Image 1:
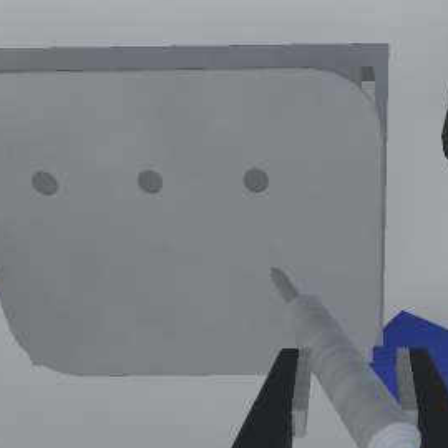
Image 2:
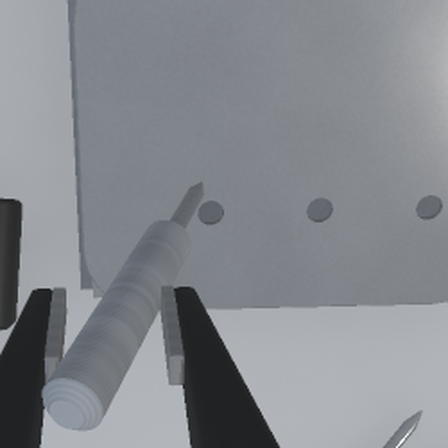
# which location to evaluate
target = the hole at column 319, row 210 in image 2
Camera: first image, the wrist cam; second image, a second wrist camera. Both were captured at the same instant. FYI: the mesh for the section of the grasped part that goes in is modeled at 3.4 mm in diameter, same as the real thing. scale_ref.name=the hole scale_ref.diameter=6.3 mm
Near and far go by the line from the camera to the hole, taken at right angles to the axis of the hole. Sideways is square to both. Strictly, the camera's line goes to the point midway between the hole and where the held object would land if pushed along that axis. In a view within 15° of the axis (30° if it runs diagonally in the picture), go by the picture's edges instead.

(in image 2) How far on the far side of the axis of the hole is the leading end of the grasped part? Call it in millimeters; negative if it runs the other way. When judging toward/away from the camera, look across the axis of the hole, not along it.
-28.1
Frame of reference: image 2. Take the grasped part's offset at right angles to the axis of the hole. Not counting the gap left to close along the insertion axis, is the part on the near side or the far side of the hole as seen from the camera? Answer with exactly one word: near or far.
near
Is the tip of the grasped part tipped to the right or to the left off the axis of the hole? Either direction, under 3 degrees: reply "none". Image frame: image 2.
Right
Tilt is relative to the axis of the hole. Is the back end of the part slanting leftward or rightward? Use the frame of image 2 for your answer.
It slants leftward.
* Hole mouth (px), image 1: (150, 181)
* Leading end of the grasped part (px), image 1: (272, 267)
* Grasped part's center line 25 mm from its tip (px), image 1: (302, 313)
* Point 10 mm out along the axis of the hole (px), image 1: (139, 198)
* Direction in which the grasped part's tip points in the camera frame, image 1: [-0.35, -0.41, 0.84]
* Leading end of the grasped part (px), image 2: (201, 183)
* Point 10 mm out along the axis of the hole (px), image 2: (331, 226)
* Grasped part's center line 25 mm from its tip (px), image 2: (168, 239)
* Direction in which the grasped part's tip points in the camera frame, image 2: [0.35, -0.47, 0.81]
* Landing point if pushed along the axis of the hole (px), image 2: (192, 157)
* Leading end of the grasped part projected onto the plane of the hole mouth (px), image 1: (279, 231)
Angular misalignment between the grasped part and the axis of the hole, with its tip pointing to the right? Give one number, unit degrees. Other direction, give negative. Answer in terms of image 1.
-15
